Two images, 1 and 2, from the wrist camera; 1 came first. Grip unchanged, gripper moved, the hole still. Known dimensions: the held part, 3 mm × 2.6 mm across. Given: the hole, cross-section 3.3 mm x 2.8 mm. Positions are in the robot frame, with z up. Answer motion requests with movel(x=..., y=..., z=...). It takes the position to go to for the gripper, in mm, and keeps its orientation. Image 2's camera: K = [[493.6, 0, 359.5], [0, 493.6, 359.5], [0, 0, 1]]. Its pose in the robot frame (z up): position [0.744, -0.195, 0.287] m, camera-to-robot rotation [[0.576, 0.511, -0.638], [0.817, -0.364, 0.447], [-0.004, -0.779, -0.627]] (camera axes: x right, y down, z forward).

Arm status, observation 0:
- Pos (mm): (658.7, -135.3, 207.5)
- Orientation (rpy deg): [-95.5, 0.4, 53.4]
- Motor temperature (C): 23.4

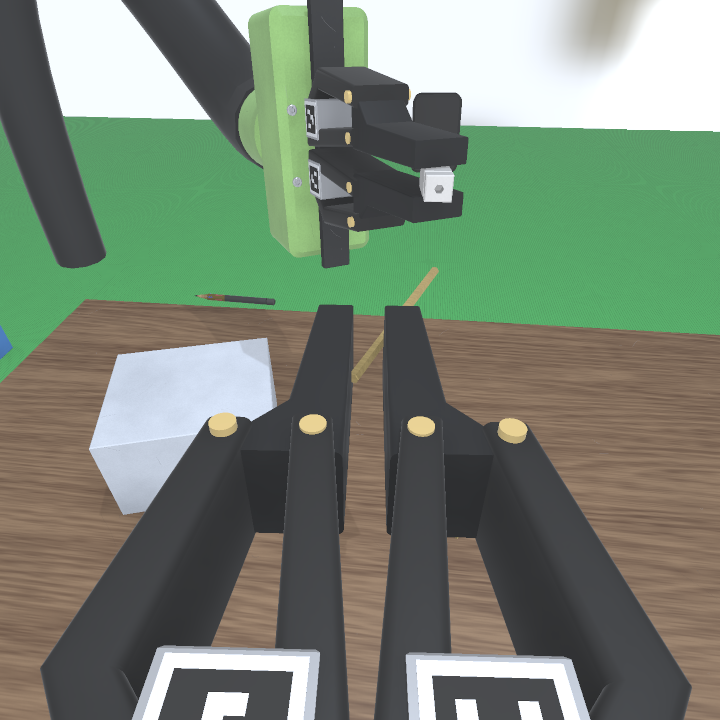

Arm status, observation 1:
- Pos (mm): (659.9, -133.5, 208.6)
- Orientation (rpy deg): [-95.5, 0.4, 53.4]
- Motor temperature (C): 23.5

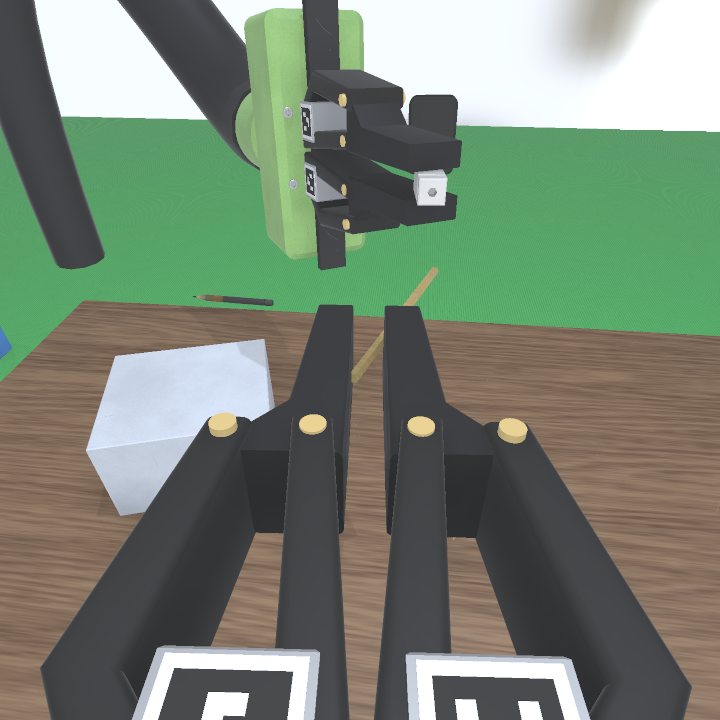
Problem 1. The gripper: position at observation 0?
(658.7, -135.3, 207.5)
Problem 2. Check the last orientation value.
[-95.5, 0.4, 53.4]
